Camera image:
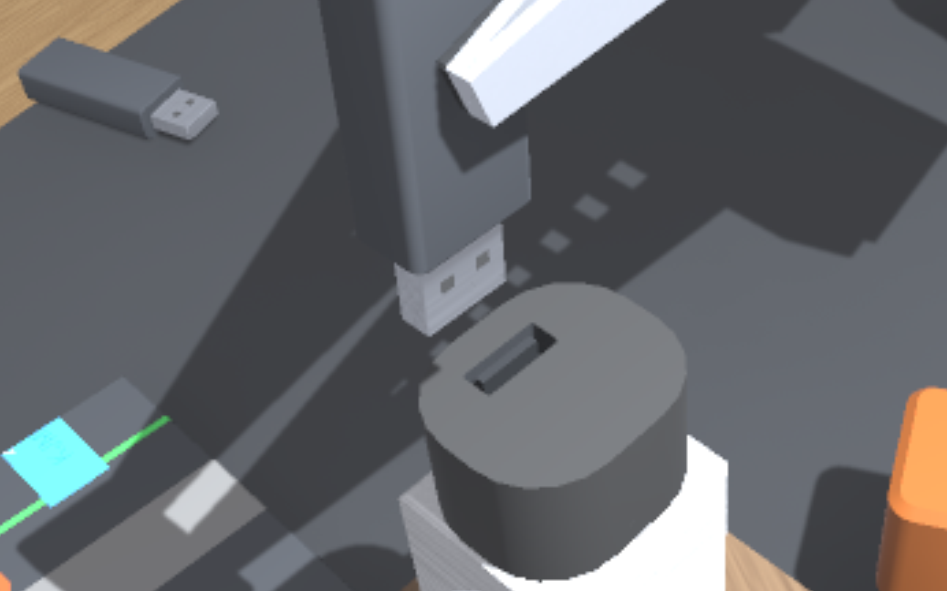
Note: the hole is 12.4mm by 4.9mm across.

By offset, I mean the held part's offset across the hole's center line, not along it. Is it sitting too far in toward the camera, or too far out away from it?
Too far in toward the camera

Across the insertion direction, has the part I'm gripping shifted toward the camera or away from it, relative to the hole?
It has shifted toward the camera.

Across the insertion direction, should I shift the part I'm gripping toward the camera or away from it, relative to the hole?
I should shift it away from the camera.

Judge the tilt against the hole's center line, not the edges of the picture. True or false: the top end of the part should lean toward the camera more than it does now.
True

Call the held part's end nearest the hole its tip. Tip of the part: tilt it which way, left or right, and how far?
2° to the right

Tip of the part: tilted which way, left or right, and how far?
2° to the left

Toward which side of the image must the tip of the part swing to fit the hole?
Right

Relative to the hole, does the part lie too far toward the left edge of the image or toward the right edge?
It lies too far toward the left edge.
